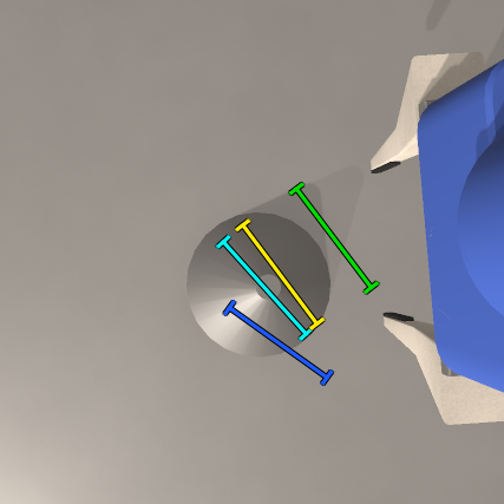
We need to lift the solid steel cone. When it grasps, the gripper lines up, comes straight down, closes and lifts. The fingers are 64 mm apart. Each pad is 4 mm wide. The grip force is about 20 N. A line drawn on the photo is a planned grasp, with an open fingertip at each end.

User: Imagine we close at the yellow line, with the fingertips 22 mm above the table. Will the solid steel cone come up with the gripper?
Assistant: No
